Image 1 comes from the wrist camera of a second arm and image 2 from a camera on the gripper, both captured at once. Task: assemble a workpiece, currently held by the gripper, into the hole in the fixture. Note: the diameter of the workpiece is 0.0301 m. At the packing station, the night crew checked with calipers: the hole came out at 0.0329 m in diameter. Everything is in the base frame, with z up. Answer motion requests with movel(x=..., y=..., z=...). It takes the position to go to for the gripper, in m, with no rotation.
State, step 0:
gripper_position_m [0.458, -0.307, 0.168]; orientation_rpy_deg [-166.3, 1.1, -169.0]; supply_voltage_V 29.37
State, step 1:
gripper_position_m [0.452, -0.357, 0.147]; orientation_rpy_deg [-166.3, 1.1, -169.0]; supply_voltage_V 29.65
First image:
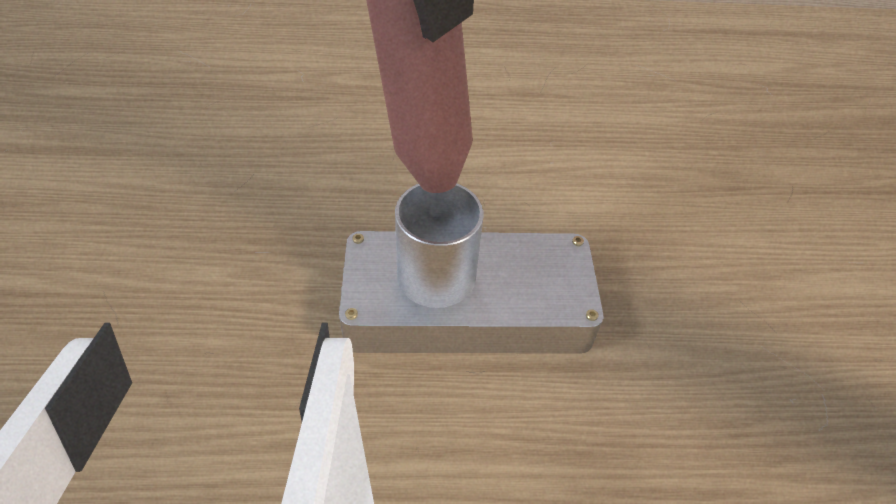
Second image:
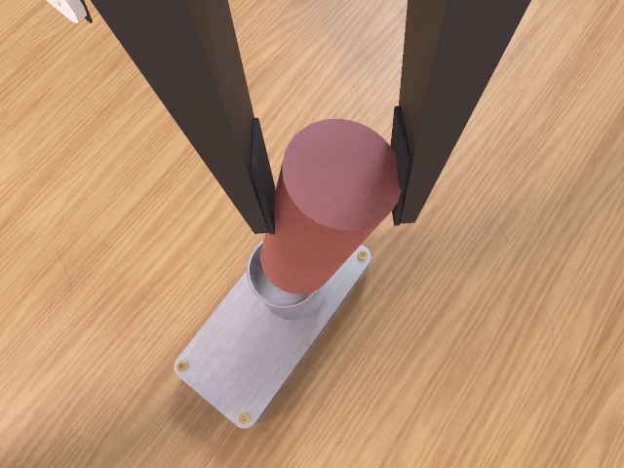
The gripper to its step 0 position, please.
movel(x=0.458, y=-0.307, z=0.168)

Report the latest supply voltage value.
29.65 V

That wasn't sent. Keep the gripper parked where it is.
movel(x=0.452, y=-0.357, z=0.147)
